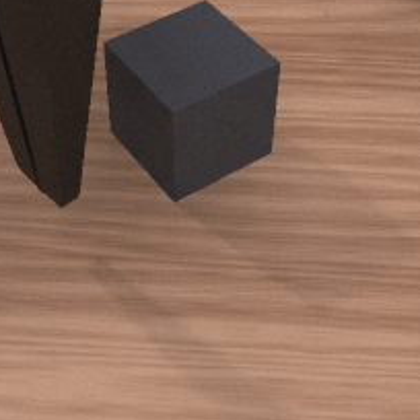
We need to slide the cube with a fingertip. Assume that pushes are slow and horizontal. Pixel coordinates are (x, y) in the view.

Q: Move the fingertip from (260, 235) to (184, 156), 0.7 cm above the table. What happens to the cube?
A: It slides, and turns clockwise by about 25° (seen from above).
